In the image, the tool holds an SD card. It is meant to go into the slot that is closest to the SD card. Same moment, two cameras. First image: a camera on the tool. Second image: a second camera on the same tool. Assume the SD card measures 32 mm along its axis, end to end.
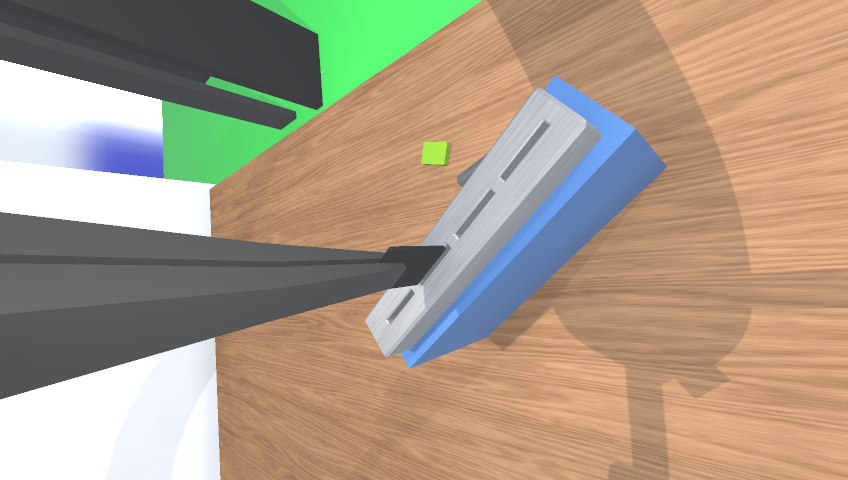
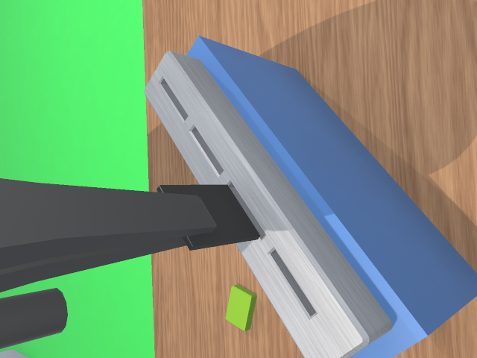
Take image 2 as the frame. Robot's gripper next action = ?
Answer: It's lined up and straight, so slide it straight in.

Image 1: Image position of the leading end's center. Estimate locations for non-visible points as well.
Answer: (430, 265)

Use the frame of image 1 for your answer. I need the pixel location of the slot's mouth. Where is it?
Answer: (432, 265)

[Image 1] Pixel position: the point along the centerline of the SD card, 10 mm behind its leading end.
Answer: (415, 267)

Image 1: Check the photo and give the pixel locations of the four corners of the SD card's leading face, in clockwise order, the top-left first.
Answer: (443, 245), (446, 248), (417, 284), (415, 281)

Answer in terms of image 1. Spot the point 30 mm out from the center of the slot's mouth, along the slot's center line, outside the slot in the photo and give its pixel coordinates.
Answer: (382, 269)

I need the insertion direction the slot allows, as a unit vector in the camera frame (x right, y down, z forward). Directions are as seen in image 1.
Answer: [0.67, 0.00, 0.75]

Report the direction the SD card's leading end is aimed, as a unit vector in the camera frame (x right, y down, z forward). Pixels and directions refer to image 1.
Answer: [0.67, 0.00, 0.75]

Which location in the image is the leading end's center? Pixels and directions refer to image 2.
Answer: (242, 211)

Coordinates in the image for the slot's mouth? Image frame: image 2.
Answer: (244, 210)

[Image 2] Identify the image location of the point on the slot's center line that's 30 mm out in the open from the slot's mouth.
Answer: (181, 215)

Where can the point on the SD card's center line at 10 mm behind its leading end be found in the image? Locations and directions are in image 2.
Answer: (223, 212)

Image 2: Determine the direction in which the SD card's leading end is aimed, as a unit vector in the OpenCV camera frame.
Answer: [0.67, 0.00, 0.75]

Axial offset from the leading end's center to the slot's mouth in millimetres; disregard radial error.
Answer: 1.5 mm

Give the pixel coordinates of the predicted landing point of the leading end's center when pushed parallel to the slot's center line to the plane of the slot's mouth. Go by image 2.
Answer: (244, 210)

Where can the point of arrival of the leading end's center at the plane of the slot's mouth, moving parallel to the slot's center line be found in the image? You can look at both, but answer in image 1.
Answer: (432, 265)
